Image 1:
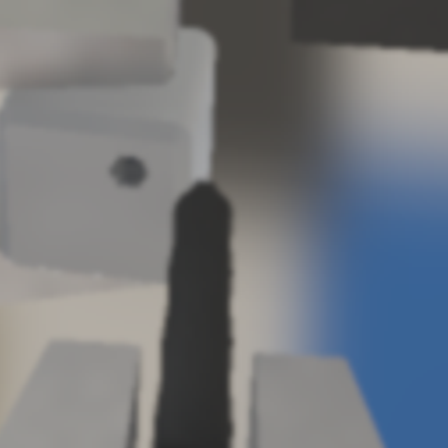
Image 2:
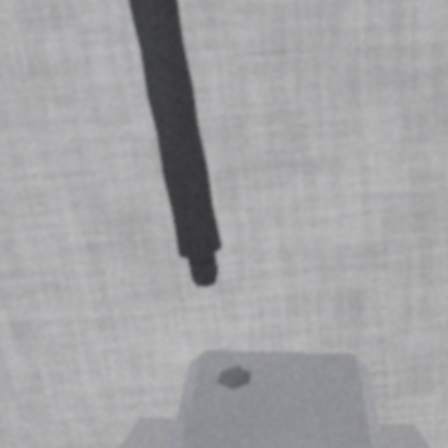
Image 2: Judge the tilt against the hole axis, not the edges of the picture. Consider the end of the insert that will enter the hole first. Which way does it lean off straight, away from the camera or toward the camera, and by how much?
Toward the camera, 7°
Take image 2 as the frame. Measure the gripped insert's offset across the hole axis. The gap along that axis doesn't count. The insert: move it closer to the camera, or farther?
Closer
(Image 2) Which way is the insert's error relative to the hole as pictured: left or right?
Left
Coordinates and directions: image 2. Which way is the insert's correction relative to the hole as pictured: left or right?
Right
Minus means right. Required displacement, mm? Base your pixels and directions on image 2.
-3 mm
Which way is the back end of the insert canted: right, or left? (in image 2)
It's canted left.
